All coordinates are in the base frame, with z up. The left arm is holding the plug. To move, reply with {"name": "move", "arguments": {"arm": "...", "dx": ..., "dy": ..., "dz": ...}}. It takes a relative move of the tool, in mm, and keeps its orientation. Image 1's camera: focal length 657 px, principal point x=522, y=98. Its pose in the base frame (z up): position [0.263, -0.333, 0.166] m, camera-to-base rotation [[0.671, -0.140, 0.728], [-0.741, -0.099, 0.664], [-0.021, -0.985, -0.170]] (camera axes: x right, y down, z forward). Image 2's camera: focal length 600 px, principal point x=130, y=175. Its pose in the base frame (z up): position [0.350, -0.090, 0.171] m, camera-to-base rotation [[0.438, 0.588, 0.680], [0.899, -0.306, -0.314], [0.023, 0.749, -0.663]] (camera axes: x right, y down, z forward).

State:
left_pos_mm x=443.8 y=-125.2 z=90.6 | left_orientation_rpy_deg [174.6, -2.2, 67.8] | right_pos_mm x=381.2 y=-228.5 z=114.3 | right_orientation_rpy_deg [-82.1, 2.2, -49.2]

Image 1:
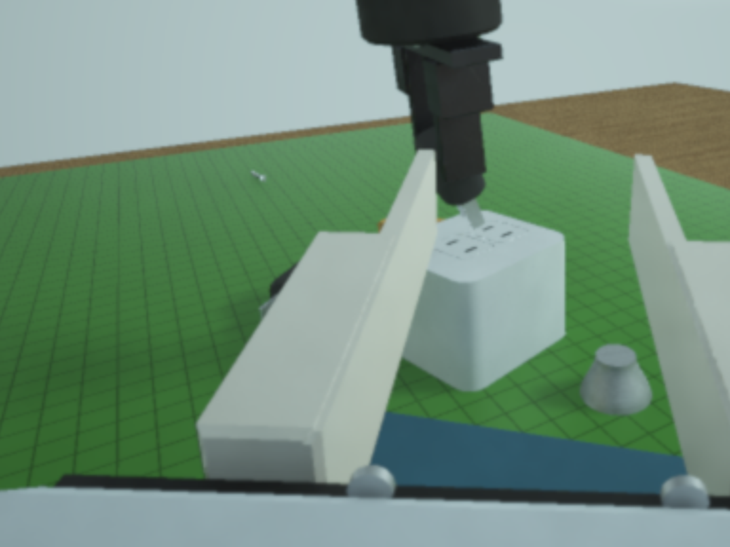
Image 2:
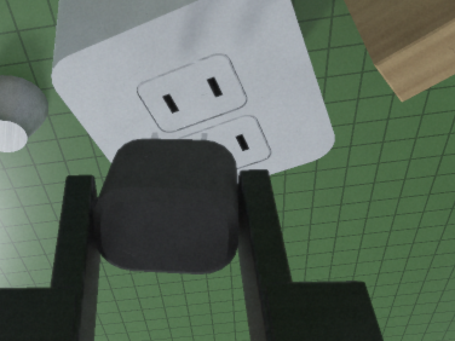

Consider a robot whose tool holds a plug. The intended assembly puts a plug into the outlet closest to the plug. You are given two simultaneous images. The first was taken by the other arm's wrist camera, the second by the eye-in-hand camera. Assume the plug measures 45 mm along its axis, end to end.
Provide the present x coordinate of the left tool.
443.8 mm
